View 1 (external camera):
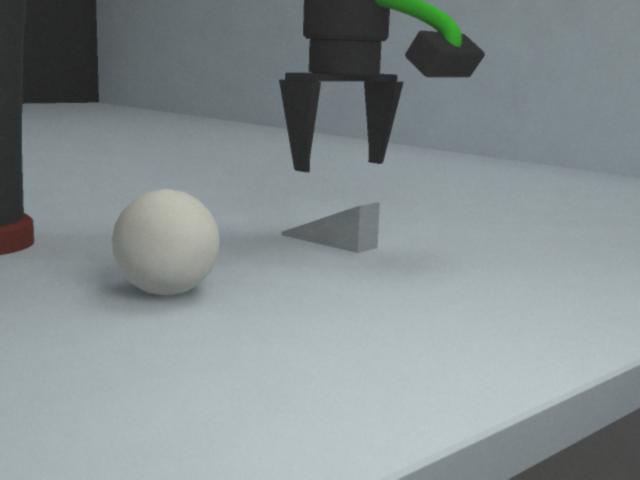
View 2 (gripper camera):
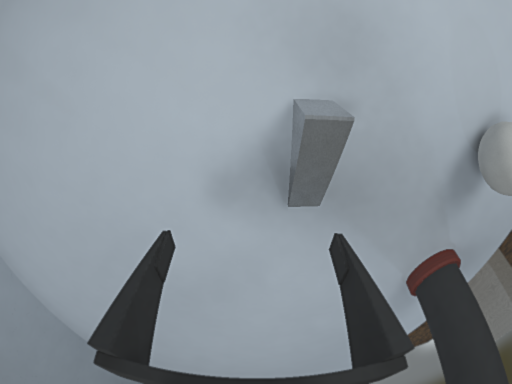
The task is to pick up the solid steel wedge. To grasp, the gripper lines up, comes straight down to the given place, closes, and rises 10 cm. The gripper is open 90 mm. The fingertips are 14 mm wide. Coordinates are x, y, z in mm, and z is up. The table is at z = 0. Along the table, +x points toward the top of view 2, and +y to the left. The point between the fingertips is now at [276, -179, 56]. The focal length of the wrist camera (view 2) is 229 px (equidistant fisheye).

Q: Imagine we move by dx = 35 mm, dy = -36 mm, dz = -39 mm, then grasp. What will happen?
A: It's held firmly, and lifts cleanly.

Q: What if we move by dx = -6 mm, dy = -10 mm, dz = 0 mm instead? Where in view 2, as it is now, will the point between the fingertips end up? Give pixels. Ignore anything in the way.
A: [270, 248]

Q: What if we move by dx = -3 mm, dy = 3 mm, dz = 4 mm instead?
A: [246, 250]
